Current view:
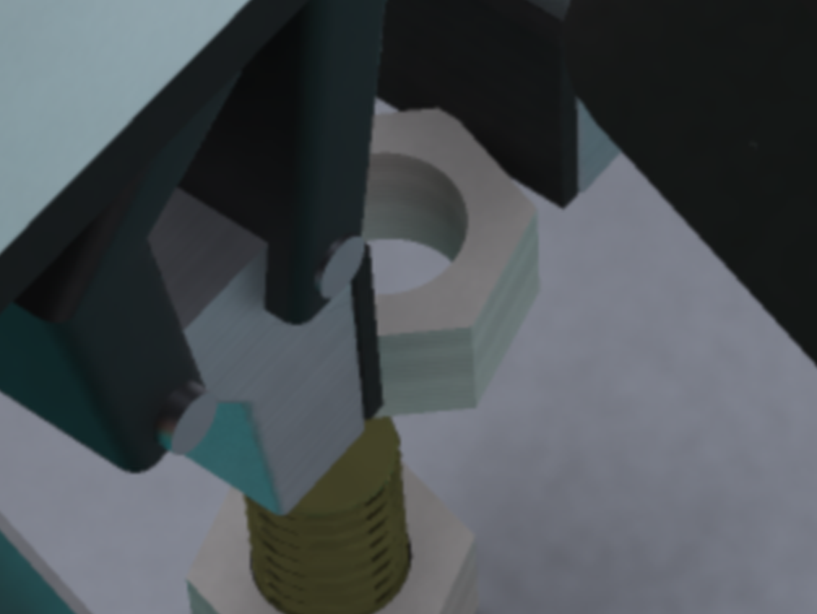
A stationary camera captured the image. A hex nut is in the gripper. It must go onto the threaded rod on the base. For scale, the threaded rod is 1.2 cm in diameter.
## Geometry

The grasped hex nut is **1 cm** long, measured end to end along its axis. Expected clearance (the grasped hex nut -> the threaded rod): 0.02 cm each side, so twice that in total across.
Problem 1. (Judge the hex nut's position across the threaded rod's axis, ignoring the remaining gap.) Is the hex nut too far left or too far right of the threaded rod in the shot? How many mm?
Right, 5.8 mm
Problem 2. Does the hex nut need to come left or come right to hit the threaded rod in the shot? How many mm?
Left, 5.8 mm
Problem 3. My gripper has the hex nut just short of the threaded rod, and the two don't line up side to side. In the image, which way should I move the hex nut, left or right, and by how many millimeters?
Left, 5.8 mm
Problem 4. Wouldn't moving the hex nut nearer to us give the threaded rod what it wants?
Yes
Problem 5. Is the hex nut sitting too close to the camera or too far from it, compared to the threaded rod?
Too far
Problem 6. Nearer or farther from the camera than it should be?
farther
